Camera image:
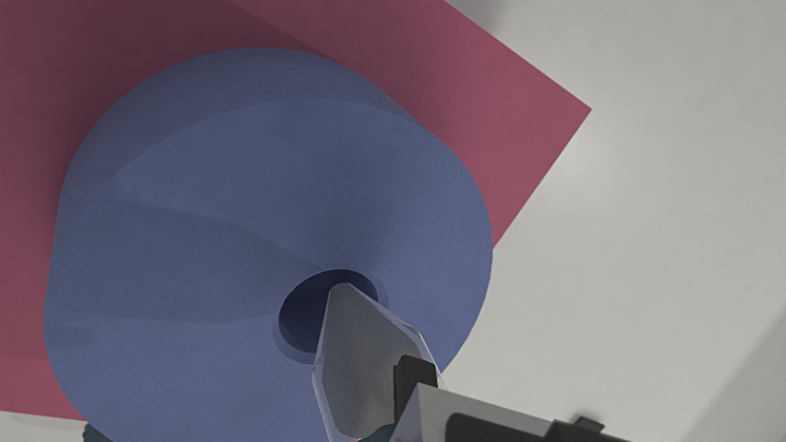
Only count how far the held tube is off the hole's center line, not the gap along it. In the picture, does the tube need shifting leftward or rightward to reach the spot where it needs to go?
It needs shifting leftward.
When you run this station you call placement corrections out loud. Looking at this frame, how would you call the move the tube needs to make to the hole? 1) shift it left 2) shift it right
1
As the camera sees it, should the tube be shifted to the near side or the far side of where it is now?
the far side
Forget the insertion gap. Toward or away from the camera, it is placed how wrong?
Too much toward the camera
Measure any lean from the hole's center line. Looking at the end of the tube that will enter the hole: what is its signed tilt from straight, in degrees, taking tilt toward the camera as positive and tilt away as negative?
6°
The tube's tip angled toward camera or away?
toward
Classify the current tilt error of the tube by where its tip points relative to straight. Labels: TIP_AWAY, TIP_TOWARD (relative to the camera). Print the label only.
TIP_TOWARD
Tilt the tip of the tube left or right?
Left
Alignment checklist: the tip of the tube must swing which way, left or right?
left
